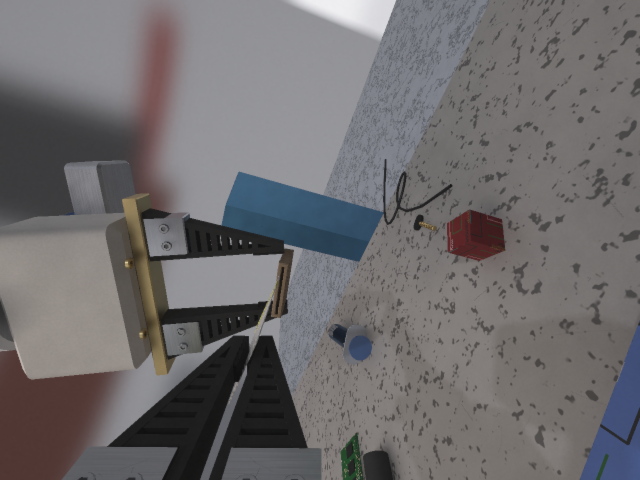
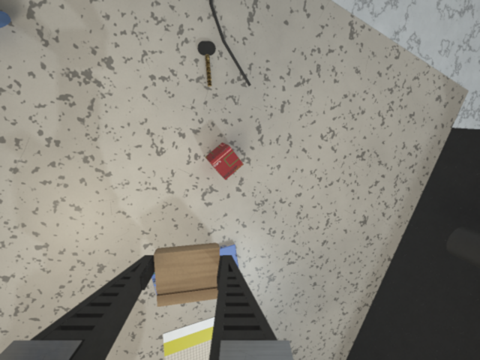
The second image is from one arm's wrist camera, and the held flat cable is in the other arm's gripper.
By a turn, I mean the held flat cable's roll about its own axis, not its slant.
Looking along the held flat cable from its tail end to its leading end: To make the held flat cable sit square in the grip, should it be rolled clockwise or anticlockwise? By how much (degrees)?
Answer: anticlockwise, 24.2°
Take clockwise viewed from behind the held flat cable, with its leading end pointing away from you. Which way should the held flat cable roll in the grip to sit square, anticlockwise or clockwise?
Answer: anticlockwise
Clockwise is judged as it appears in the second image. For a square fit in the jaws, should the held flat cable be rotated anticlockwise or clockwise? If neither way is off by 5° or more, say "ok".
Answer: clockwise
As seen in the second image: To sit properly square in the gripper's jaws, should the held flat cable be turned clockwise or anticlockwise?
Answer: clockwise
